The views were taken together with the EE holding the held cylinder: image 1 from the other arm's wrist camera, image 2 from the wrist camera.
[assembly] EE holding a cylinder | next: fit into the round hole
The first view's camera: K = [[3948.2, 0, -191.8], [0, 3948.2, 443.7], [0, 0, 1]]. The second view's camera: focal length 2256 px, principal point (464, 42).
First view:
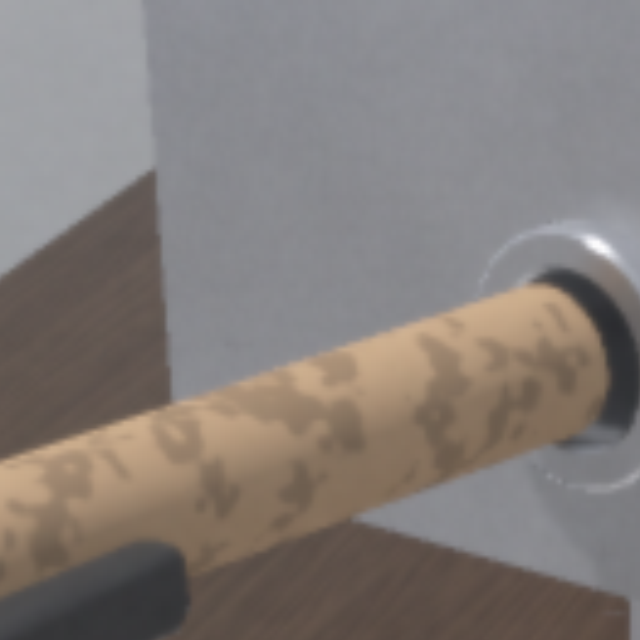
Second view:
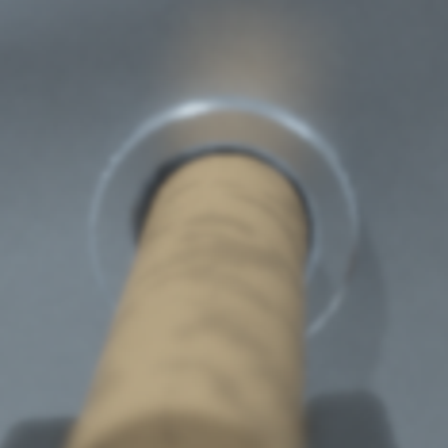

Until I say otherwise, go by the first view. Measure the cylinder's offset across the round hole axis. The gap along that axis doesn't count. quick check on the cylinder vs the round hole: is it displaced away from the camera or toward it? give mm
toward the camera, 0.6 mm

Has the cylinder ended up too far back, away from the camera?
No

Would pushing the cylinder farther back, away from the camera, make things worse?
No
